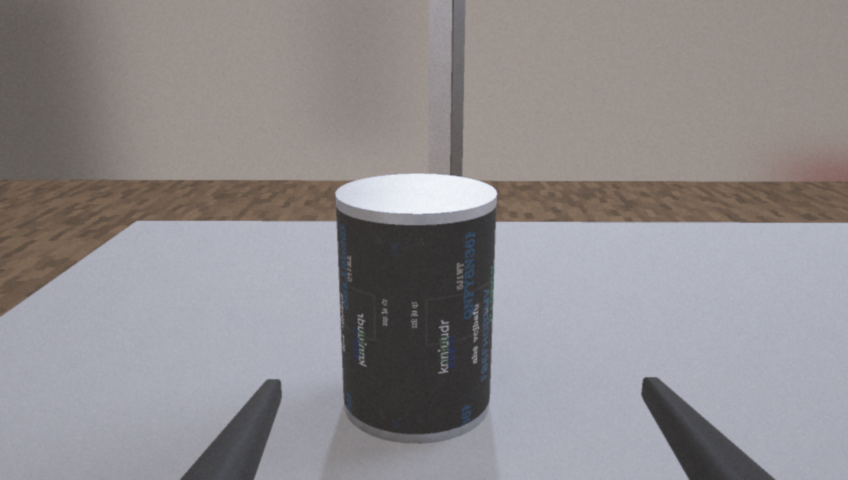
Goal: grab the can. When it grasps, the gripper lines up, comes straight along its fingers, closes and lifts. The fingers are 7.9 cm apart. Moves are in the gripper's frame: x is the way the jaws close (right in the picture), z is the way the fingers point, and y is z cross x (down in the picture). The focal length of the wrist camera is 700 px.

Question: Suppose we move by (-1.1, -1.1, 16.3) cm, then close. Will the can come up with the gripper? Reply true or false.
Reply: false

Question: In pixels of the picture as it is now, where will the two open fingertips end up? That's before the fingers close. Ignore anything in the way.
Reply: (323, 174) and (505, 174)

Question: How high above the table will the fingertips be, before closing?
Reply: 12.1 cm

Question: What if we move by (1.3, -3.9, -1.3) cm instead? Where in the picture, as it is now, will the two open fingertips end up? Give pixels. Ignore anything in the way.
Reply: (324, 237) and (751, 236)

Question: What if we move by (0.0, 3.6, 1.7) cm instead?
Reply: (302, 479) and (607, 477)

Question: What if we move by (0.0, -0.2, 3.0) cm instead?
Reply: (302, 322) and (607, 321)

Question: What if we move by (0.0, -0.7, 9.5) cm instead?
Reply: (330, 230) and (559, 229)
